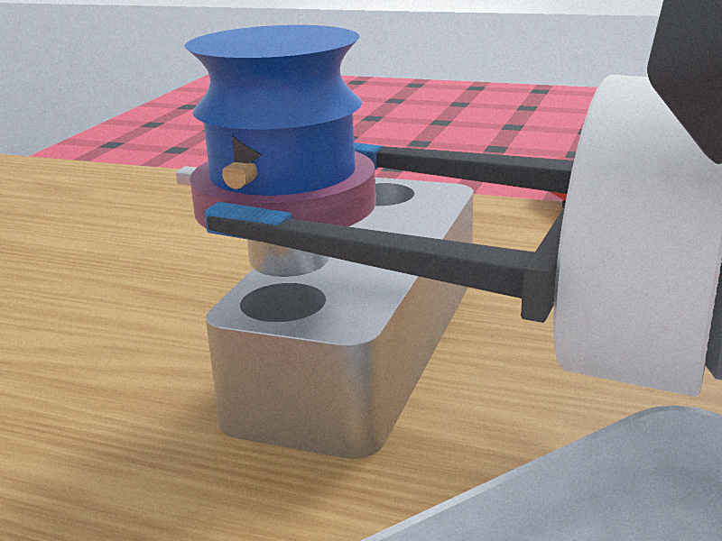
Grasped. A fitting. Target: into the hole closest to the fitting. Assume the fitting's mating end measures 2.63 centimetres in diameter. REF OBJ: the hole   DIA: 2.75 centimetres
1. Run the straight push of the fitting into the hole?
No. Move the fitting 0.32 cm left and 1.05 cm closer to the camera. Then slide it straight in.

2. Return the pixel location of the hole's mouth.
(283, 301)

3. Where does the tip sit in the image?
(289, 260)

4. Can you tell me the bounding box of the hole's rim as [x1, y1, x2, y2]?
[240, 283, 325, 321]

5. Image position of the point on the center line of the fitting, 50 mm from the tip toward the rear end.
(278, 109)

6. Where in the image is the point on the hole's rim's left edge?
(239, 305)

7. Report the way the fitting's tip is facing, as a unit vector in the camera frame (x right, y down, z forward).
[0.04, 0.91, 0.42]

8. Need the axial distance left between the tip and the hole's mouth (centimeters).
0.95 cm

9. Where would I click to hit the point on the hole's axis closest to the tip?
(280, 274)
